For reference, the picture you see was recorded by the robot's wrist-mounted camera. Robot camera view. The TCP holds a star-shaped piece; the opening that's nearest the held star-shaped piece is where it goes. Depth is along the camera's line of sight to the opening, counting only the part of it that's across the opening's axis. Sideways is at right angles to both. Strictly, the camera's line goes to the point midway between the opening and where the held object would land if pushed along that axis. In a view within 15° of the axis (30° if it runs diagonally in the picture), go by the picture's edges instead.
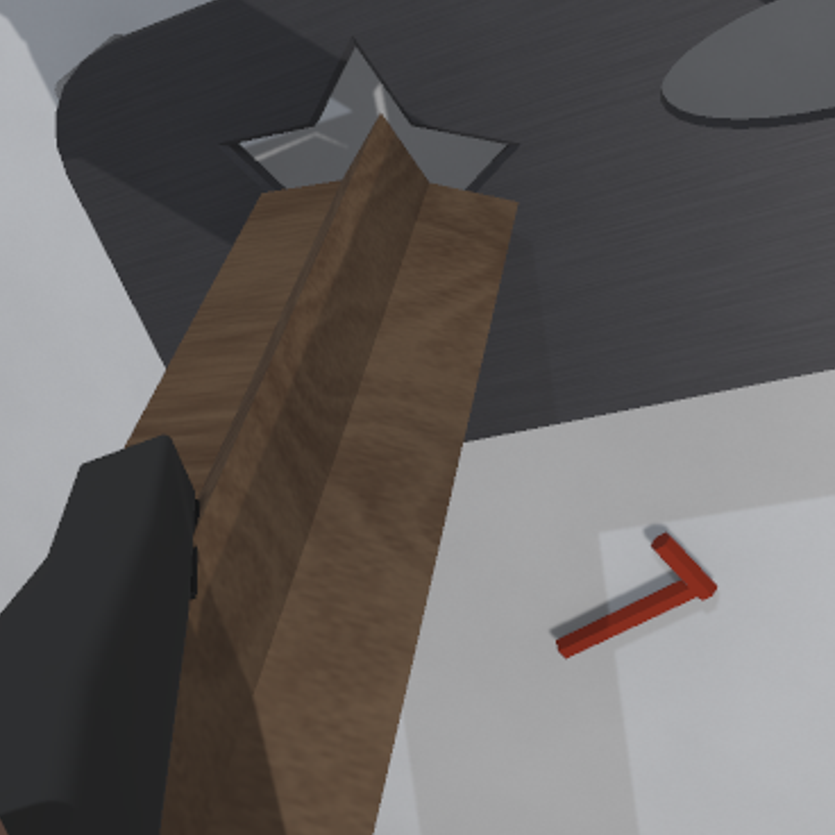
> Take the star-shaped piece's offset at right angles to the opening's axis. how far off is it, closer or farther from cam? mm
farther, 2 mm

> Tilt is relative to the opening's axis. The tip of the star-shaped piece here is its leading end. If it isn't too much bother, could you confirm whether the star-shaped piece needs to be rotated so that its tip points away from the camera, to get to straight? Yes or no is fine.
Yes

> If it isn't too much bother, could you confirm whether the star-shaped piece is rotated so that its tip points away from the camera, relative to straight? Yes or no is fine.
No

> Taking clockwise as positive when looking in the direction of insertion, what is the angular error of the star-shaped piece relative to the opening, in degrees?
2°

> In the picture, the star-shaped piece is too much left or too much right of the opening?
Too much right

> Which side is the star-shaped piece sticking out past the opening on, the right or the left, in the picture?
right

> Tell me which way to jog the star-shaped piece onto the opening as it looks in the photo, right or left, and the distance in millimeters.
Left, 6 millimeters

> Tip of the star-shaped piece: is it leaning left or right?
Left.

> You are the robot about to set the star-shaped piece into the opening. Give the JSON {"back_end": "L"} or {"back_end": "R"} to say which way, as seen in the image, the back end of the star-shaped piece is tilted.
{"back_end": "R"}
